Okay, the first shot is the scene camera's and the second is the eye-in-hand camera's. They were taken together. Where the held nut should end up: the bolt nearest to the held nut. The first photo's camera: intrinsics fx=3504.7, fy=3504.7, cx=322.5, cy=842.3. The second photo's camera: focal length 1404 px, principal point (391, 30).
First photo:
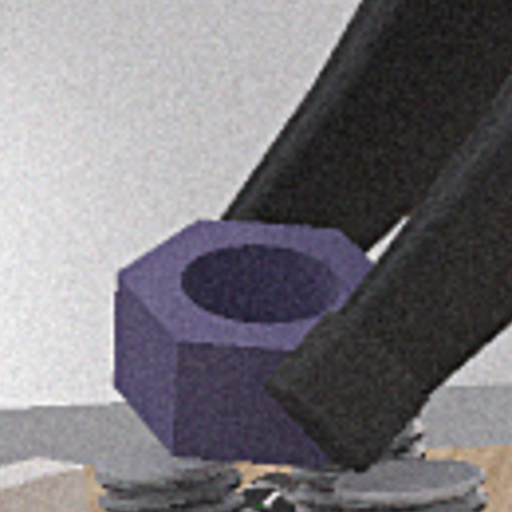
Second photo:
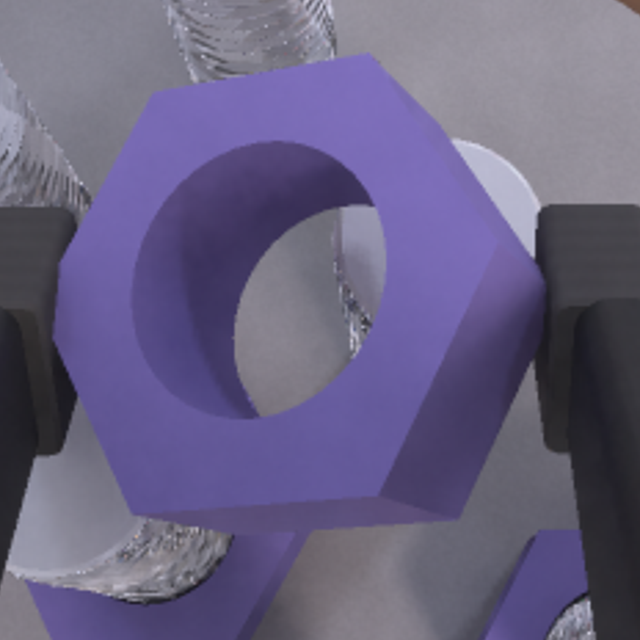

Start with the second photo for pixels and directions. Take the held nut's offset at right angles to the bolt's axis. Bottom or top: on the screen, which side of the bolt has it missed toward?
bottom

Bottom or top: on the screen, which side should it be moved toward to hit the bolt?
top

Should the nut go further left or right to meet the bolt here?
right

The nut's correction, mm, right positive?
10.0 mm

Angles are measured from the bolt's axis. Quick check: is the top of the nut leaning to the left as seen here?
Yes.

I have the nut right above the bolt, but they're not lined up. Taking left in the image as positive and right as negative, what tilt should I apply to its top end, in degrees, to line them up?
-20.5°
